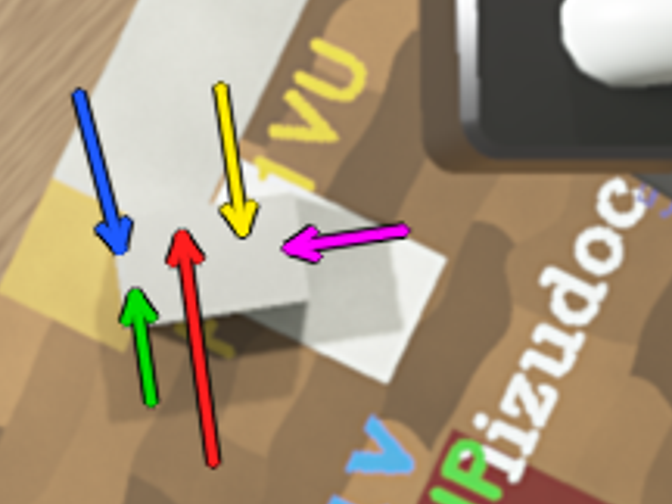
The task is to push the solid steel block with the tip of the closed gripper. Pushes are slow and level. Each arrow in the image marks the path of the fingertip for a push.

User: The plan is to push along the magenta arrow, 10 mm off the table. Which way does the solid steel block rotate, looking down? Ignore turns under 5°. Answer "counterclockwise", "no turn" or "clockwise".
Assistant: no turn
